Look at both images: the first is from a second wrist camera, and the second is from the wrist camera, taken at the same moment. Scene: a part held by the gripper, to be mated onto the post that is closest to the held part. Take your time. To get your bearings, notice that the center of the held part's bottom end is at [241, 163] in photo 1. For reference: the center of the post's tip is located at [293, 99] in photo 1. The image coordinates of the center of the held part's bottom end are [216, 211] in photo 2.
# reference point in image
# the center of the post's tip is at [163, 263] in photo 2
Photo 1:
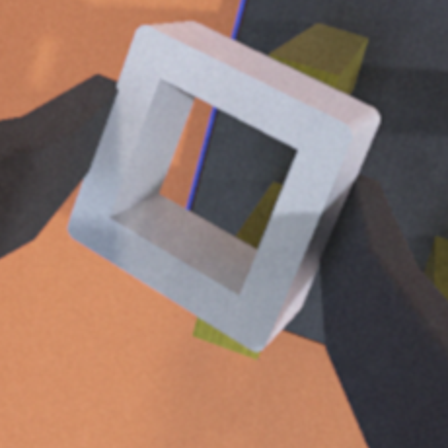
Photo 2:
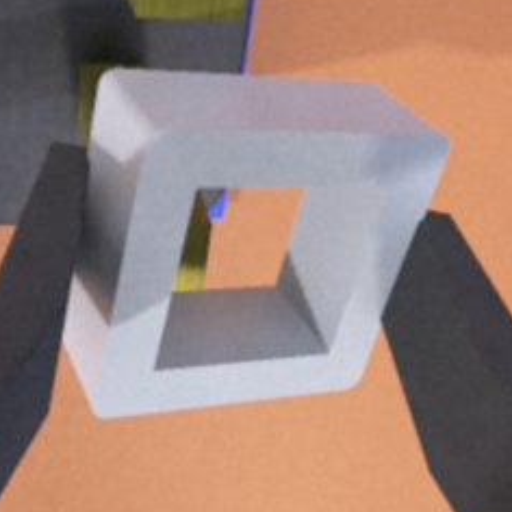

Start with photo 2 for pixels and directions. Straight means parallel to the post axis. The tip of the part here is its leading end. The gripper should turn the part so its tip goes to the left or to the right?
So the tip goes to the right.
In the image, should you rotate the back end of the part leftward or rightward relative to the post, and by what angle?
Leftward, 9.9°
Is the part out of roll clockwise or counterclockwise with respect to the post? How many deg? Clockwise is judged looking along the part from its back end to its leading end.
6.3° clockwise
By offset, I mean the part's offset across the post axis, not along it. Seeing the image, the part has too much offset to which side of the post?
The right
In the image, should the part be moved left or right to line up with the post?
Left
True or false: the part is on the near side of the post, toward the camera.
True
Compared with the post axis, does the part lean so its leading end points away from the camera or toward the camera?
Toward
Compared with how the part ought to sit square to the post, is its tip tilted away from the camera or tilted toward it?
Toward it
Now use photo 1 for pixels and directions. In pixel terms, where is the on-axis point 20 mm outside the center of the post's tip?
[266, 128]
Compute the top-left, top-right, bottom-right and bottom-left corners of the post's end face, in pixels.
[268, 54], [339, 75], [319, 145], [249, 123]
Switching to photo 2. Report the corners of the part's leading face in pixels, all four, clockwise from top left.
[100, 66], [381, 81], [302, 319], [56, 338]
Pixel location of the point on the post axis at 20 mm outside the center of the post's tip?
[195, 368]
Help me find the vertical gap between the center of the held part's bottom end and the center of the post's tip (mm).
5.3
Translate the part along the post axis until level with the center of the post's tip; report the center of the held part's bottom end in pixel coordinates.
[207, 189]
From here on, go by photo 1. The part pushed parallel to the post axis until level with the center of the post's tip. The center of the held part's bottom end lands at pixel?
[249, 154]
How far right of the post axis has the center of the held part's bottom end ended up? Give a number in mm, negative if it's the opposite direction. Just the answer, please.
-7.1
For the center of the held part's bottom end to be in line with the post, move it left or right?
Right
